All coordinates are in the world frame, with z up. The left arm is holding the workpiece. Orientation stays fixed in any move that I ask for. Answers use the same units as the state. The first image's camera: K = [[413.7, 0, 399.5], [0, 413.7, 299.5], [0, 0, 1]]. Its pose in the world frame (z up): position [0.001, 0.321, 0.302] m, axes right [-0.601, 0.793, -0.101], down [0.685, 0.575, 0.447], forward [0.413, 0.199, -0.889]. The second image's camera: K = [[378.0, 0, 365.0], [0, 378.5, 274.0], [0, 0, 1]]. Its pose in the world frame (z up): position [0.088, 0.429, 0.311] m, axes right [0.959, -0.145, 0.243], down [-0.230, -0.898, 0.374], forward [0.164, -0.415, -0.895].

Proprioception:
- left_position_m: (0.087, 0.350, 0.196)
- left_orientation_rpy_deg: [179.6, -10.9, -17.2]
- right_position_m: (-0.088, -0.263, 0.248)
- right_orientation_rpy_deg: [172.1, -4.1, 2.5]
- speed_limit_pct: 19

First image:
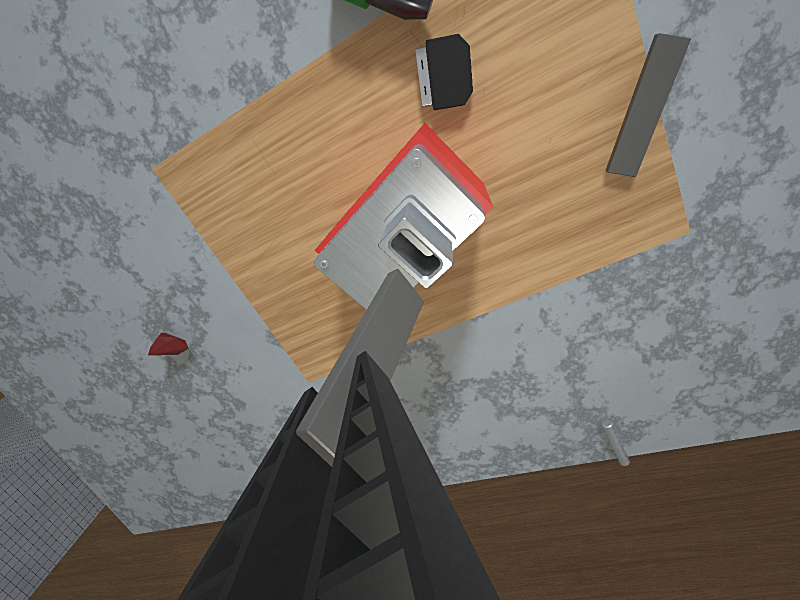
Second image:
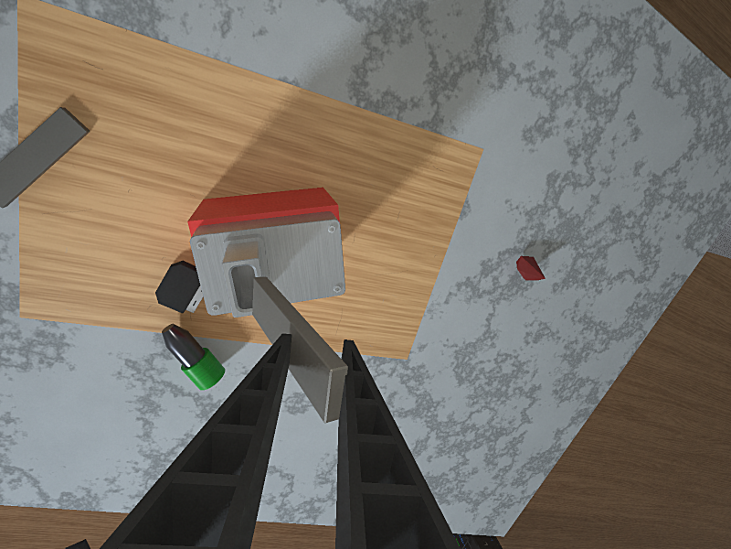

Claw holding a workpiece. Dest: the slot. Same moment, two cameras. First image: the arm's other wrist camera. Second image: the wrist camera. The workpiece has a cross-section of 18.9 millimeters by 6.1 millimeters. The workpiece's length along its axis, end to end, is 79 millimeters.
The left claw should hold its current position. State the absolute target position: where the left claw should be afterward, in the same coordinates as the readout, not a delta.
(0.087, 0.350, 0.196)

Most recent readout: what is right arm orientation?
[172.1, -4.1, 2.5]

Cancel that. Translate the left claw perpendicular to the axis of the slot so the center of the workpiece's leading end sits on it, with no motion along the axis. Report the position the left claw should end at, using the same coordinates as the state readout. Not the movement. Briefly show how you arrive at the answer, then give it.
Now at (0.087, 0.350, 0.196)
Move by (-0.008, -0.003, 0.000)
x: 0.087 - 0.008 = 0.079
y: 0.350 - 0.003 = 0.347
z: 0.196 + 0.000 = 0.196
Final answer: (0.079, 0.347, 0.196)
